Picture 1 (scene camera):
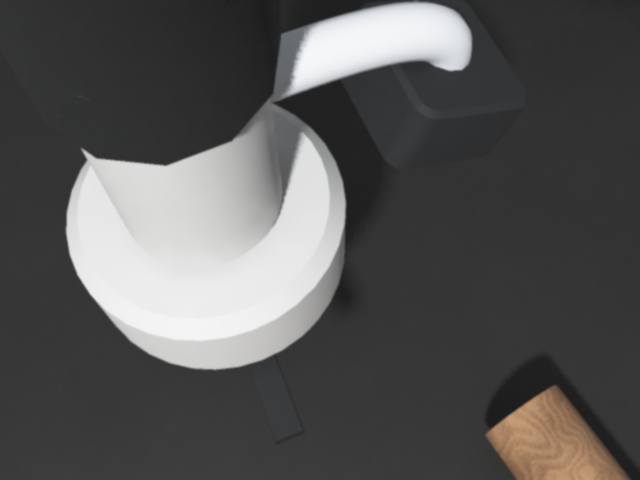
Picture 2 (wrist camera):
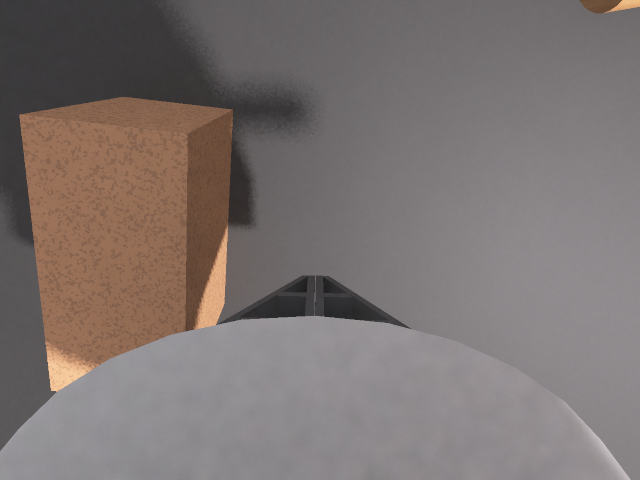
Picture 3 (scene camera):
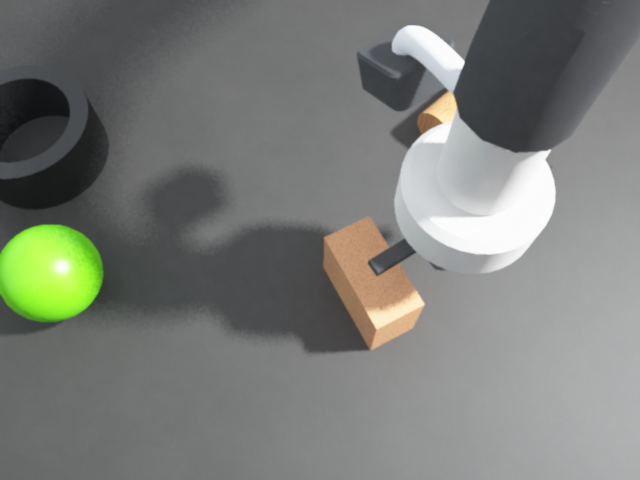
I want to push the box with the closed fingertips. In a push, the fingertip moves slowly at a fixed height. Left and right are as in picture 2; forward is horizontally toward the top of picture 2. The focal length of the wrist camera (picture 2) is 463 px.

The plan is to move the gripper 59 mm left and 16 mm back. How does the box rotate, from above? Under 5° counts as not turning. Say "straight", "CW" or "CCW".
CW
